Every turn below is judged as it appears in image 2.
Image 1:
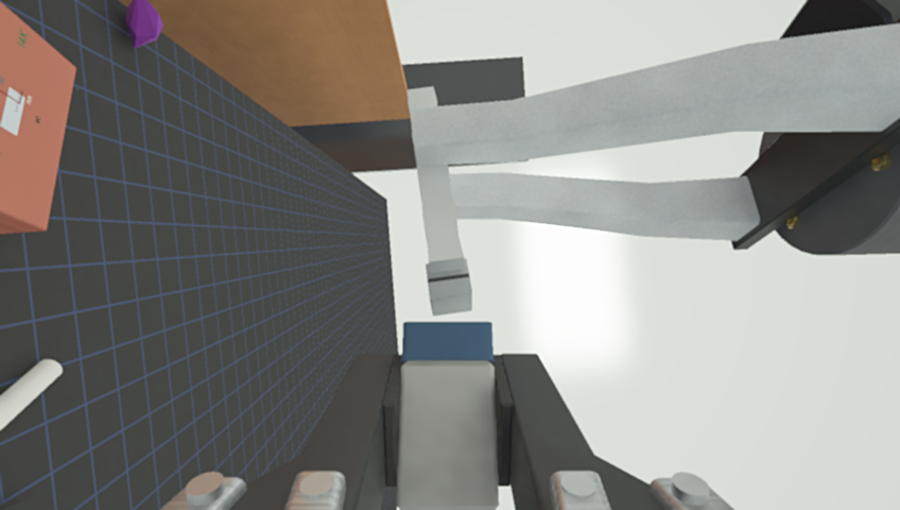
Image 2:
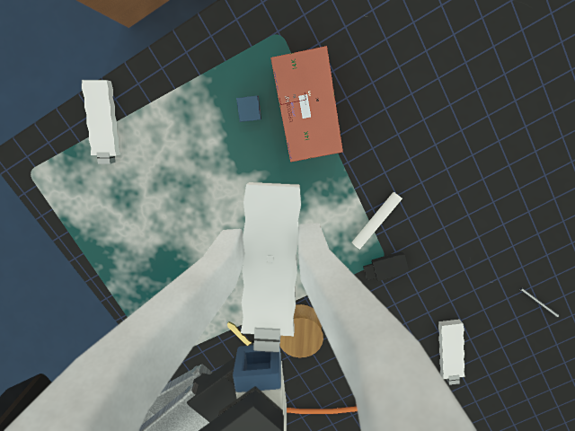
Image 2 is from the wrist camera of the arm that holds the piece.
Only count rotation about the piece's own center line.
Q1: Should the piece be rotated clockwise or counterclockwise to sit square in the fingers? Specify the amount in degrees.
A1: 1° clockwise
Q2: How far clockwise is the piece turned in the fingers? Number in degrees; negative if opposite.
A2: -1
